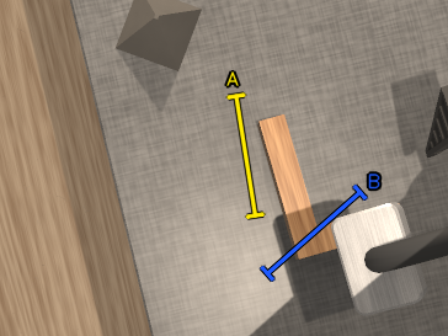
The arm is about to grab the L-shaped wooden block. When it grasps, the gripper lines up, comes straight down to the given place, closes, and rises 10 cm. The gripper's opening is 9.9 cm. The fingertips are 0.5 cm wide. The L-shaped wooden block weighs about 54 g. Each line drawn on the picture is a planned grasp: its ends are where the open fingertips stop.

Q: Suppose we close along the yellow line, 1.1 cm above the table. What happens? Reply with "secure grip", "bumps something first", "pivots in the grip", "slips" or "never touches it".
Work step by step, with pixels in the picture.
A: Open fingertips: (236, 96) and (255, 215)
Way in: clear.
Between the pads: nothing. They close 1.1 cm to the side of it.
Answer: never touches it
